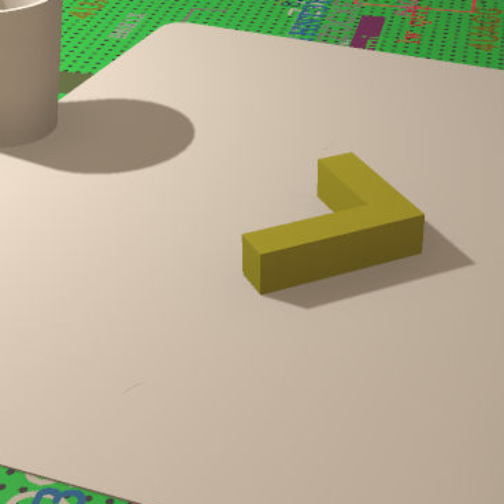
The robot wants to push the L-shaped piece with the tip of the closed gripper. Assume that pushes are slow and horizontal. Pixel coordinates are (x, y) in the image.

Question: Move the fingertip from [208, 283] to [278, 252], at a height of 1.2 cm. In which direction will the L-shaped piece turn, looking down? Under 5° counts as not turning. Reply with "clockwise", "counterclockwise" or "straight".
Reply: straight
